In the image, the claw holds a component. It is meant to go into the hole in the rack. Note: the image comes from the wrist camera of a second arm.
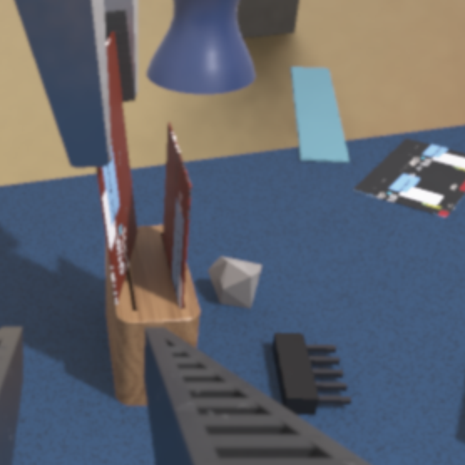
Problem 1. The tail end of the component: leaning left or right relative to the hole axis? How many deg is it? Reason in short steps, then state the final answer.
Tip at (127, 266)
50 mm back along its center line: (112, 151)
If it were straight, that would be at (129, 153)
The difference has a component of 16.5 px left
At about 2.71 px/mm, that's 16.5 / 2.71 = 6.1 mm
Its tail end leans asin(6.1 / 50) = 7° that way, so its tip points right
=> 7° left

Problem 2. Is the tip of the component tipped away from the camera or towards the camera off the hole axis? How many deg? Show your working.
Tip at (127, 266)
50 mm back along its center line: (112, 151)
If it were straight, that would be at (129, 153)
The difference has a component of 2.4 px away from the camera
At about 1.2 px/mm, that's 2.4 / 1.2 = 2.0 mm
Its tail end leans asin(2.0 / 50) = 2° that way, so its tip points towards the camera
=> 2° towards

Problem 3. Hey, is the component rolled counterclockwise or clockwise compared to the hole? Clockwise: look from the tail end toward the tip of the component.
clockwise
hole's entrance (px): (128, 269)
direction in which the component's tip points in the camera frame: [0.14, 0.81, 0.57]
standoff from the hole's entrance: 1.8 mm
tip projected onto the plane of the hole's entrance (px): (127, 269)
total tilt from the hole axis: 7°
